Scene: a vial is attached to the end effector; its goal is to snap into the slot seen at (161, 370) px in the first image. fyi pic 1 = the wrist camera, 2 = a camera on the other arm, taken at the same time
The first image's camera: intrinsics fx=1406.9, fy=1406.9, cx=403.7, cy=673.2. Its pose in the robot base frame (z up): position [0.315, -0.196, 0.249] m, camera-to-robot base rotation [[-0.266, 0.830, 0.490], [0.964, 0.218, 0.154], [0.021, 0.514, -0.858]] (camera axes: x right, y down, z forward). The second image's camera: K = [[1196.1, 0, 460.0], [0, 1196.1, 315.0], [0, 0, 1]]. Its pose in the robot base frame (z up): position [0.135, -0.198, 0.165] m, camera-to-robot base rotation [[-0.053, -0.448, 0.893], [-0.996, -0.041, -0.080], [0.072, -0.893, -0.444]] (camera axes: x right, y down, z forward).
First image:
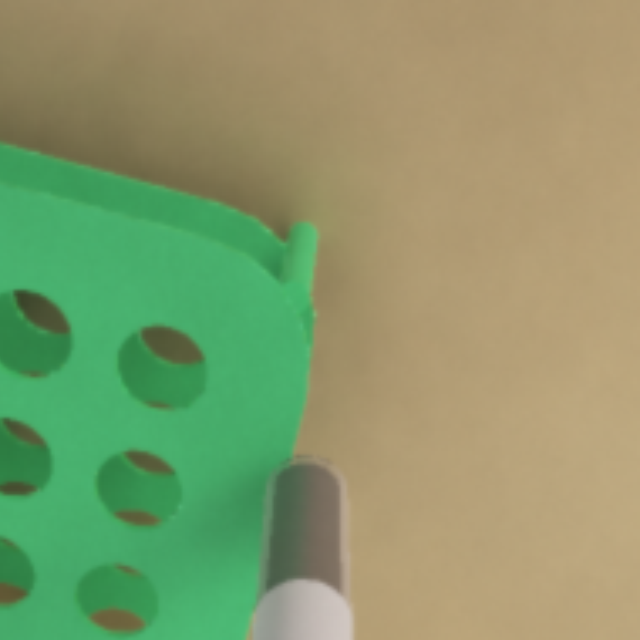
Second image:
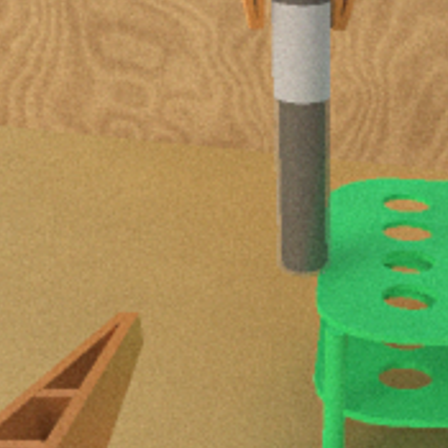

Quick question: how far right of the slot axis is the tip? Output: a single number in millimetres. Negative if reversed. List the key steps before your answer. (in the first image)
Tip at (306, 490), slot at (161, 370)
Gap along the axis ≈ 0.3 mm
Pushed straight in, it lands at (306, 489)
Its miss has a component of 167.7 px right
Scale that way ≈ 6.56 px/mm
Offset = 167.7 / 6.56 = 25.6 mm
So: +25.6

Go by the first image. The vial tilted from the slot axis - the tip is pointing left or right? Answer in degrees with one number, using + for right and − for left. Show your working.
Tip at (306, 490)
30 mm back along its center line: (304, 577)
If it were straight, that would be at (298, 576)
The difference has a component of 5.7 px right
At about 7.18 px/mm, that's 5.7 / 7.18 = 0.8 mm
Its back end leans asin(0.8 / 30) = 2° that way, so its tip points left
So: -2

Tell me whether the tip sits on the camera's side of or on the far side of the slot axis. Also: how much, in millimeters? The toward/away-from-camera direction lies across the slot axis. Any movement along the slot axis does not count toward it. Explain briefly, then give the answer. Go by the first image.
The first image: tip at (306, 490), slot at (161, 370)
The second image: tip at (304, 267), slot at (410, 296)
Let g be the gap along the axis, d the offset away from the first image's camera, and s the offset to the right in the first image
s ≈ 25.5 mm
In the first image it looks 8.5 mm out along the axis: 0.35 g + 0.92 d - 0.16 s = 8.5
In the second image it looks 5.6 mm out along the axis: 0.9 g + 0.43 d - 0.02 s = 5.6
Solving: g = 0.3 mm, d = 13.6 mm
So: 13.6 mm to the far side

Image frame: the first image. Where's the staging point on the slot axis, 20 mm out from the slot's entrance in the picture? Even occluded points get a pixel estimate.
(143, 417)

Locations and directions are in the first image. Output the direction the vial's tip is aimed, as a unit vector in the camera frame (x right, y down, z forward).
[-0.05, -0.52, 0.86]

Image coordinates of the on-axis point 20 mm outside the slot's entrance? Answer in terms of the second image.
(414, 217)

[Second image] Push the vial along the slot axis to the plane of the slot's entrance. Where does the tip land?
(304, 268)
